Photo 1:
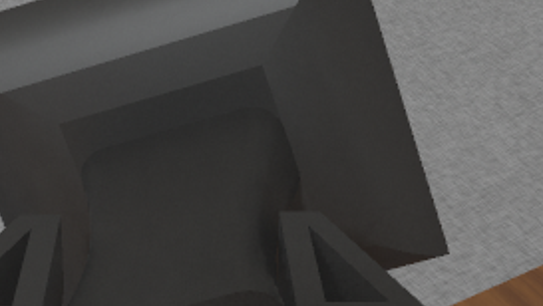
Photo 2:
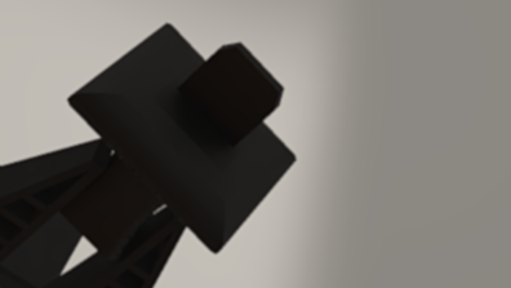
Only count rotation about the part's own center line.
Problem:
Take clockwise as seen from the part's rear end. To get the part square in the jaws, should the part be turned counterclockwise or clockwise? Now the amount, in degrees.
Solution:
Clockwise, 18.5°

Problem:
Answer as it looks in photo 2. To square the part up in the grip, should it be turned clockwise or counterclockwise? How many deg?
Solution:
Counterclockwise, 18.5°

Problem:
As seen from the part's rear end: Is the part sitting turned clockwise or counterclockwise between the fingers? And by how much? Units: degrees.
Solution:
Counterclockwise, 18.5°

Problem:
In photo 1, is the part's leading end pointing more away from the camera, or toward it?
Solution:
Away
